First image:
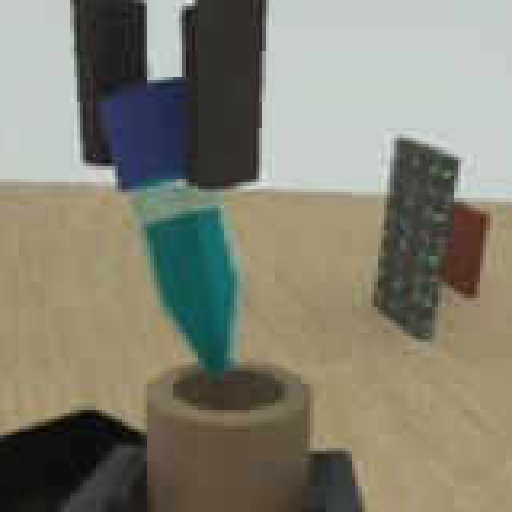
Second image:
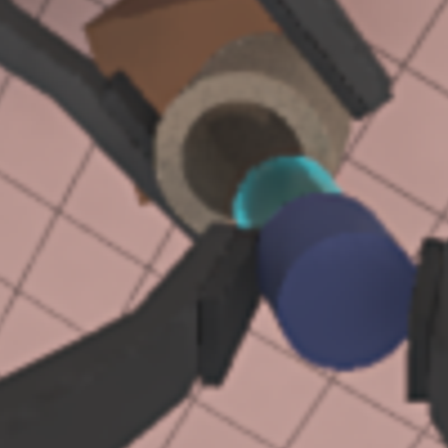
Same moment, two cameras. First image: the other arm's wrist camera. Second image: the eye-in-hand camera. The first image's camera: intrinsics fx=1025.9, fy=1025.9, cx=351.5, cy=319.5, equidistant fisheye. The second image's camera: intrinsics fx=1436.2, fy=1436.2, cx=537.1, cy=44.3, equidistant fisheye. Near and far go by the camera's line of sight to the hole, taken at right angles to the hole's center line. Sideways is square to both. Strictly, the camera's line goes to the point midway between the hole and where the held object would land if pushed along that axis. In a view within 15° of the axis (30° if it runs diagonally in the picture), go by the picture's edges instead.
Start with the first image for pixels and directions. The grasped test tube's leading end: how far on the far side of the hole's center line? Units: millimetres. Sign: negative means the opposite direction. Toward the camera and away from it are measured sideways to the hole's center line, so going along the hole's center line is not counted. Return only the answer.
4

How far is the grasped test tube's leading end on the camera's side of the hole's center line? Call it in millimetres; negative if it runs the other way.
-4

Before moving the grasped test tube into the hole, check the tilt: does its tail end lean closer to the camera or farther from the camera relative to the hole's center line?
Farther

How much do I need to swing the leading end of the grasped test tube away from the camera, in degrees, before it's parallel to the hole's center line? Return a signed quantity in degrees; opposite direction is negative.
14

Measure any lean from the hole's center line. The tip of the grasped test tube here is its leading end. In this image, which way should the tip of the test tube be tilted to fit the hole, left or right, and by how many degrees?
Left, 15 degrees

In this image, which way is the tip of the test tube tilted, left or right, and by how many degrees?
Right, 15 degrees

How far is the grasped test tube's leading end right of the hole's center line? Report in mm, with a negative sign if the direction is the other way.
-1
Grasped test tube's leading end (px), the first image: [219, 374]
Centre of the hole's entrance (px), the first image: [229, 388]
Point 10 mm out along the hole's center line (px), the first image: [229, 325]
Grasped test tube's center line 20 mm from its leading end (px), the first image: [187, 247]
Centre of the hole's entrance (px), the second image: [242, 161]
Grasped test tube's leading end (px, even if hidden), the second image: [268, 177]
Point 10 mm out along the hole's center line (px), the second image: [228, 184]
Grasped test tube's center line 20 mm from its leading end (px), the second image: [300, 226]
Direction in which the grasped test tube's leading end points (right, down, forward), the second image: [-0.37, -0.22, 0.90]
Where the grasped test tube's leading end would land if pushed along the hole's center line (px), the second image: [269, 175]
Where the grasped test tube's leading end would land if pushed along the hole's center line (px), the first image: [219, 379]
